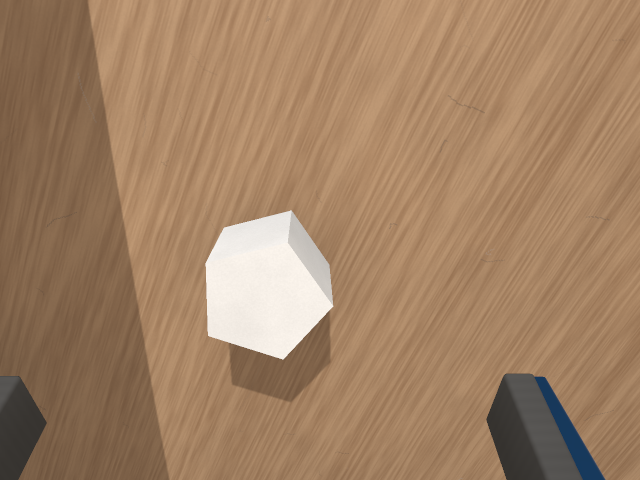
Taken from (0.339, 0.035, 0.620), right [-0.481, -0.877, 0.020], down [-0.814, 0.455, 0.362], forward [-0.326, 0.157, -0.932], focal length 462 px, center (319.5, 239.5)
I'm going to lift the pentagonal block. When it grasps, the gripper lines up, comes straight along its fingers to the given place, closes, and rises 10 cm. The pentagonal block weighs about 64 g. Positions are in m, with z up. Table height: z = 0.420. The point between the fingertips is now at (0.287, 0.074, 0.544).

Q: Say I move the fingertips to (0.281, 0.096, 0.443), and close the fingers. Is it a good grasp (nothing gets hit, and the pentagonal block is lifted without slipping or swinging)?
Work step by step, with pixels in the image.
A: Open fingertips: (137, 266) and (360, 266)
Their height above the table: 0.023 m
Way in: clear.
The fingers overlap it by 0.019 m from their tips.
Width at the pads: 0.049 m
Once gripped, the pads press on it head-on.
Weight: about 64 g
Center of mass: (268, 280)
The pads can hold that.
Answer: Yes.
